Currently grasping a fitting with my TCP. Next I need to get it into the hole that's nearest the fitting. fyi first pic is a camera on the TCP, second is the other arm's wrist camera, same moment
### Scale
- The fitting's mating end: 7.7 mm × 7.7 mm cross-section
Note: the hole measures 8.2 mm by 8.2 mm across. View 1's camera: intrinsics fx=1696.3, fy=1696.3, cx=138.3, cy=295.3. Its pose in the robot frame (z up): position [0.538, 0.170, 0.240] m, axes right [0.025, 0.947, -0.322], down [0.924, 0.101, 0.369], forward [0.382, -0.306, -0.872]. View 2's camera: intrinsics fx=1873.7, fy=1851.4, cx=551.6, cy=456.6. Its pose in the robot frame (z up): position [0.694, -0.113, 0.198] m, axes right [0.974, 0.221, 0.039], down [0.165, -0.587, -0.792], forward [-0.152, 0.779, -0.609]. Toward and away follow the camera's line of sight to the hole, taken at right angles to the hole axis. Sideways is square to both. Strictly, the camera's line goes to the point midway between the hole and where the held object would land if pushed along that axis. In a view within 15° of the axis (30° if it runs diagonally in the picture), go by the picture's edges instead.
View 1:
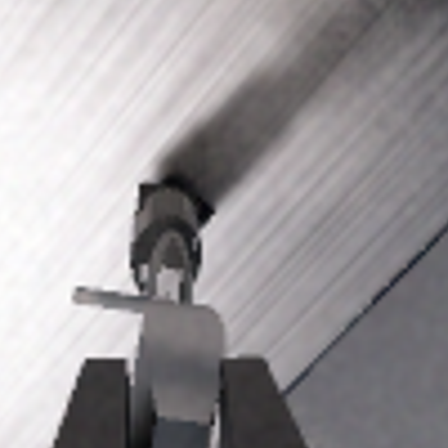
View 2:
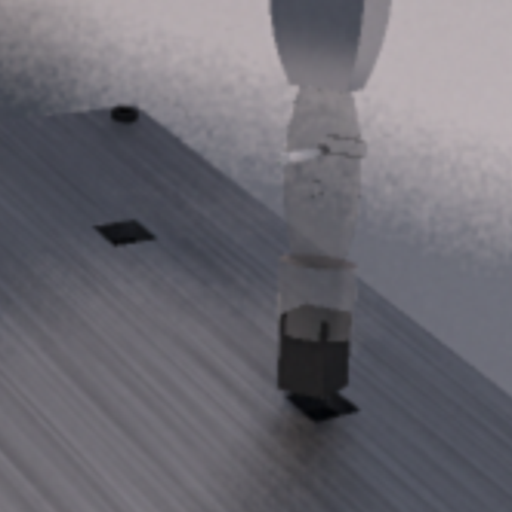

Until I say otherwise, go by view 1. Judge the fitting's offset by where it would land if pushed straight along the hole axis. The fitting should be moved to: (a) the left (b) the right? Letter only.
b
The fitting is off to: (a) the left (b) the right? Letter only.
a
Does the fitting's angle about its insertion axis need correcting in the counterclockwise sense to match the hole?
No.
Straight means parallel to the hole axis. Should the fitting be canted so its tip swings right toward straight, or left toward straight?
Right
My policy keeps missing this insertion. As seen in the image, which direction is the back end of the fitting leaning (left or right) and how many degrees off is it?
Right, 8.0 degrees
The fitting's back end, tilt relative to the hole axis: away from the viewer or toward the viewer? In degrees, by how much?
Toward, 11.2°
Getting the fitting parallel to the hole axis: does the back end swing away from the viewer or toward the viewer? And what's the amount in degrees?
Away, 11.2°
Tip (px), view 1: x=163, y=211
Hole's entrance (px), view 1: x=175, y=213
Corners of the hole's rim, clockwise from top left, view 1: x=168, y=174, x=216, y=210, x=181, y=251, x=134, y=215
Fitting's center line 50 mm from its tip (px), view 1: x=170, y=356
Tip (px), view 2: x=312, y=388
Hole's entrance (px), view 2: x=322, y=403
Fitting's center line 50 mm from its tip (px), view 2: x=328, y=51
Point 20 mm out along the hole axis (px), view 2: x=336, y=286
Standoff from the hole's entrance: 2.7 mm
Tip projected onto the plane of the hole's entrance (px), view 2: x=310, y=404
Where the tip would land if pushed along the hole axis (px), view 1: x=167, y=202
